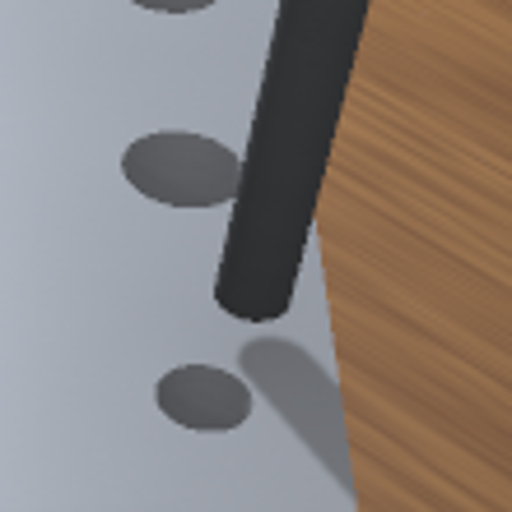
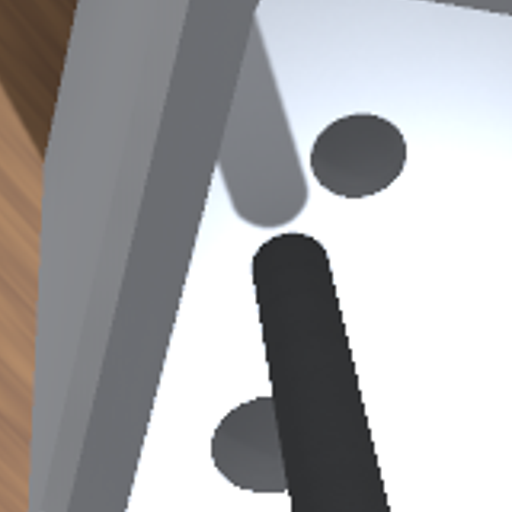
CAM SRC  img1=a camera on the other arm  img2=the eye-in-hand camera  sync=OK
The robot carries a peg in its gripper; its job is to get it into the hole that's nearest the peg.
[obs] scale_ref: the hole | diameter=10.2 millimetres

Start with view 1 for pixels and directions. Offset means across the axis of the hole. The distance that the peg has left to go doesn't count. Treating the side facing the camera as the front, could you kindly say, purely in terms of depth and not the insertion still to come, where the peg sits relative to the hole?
Behind it
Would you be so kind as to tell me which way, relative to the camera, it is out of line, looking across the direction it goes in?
Away from the camera
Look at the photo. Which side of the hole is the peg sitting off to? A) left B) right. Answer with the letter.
B
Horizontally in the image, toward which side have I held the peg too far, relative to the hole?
The right.
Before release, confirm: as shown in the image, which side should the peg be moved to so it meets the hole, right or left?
Left
